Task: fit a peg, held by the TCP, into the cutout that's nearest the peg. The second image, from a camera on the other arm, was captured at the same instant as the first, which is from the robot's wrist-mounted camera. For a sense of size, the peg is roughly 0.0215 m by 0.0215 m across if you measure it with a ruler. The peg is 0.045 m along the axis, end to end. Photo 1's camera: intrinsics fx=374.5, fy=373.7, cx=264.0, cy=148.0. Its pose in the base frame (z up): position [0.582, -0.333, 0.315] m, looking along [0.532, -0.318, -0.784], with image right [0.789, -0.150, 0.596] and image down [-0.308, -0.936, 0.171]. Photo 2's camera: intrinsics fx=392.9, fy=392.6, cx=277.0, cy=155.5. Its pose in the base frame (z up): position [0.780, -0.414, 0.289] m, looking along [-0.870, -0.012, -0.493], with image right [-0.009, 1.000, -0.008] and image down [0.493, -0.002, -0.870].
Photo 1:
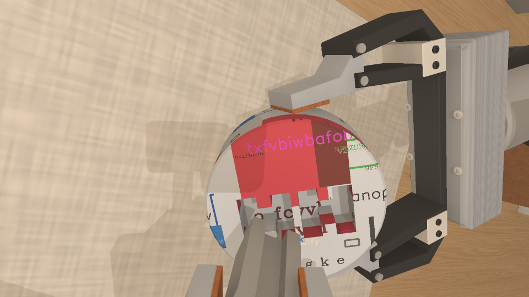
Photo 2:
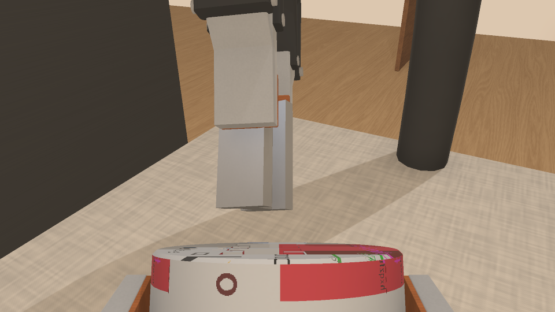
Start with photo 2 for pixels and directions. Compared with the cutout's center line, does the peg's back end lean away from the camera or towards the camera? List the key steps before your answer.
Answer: Tip at (255, 208)
30 mm back along its center line: (256, 134)
If it were straight, that would be at (255, 133)
The difference has a component of 0.8 px away from the camera
At about 0.54 px/mm, that's 0.8 / 0.54 = 1.5 mm
Its back end leans asin(1.5 / 30) = 3° that way, so its tip points towards the camera
Answer: Away
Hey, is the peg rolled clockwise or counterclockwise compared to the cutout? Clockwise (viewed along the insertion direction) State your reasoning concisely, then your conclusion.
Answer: Across its tip, its midline runs from (233, 209) to (278, 207)
Matched to the cutout, that would run from (227, 208) to (282, 209)
So it's rolled about 32° clockwise
Answer: Clockwise
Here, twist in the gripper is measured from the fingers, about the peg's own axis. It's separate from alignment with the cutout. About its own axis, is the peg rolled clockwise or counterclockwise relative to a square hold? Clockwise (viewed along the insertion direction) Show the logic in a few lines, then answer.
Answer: Across its tip, its midline runs from (233, 209) to (278, 207)
Square in the fingers, that would run from (228, 209) to (282, 208)
So it's rolled about 21° clockwise
Answer: Clockwise
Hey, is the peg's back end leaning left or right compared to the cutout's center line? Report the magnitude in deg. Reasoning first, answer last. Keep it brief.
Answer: Tip at (255, 208)
30 mm back along its center line: (256, 134)
If it were straight, that would be at (255, 133)
The difference has a component of 0.7 px right
At about 2.47 px/mm, that's 0.7 / 2.47 = 0.3 mm
Its back end leans asin(0.3 / 30) = 1° that way, so its tip points left
Answer: Right, 1°
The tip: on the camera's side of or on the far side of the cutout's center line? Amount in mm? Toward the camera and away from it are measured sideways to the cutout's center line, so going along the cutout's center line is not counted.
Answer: Far side, 0.2 mm
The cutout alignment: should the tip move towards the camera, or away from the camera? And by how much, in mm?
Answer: Towards, 0.2 mm
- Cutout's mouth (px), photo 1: (267, 219)
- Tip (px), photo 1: (267, 245)
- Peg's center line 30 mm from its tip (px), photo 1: (261, 292)
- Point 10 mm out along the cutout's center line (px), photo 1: (266, 231)
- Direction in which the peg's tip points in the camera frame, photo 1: [0.08, -0.33, 0.94]
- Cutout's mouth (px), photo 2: (266, 245)
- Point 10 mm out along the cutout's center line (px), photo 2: (266, 219)
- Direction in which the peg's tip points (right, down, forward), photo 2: [-0.01, 0.98, -0.21]
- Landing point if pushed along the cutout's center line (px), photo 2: (254, 245)
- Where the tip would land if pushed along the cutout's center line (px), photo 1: (268, 227)
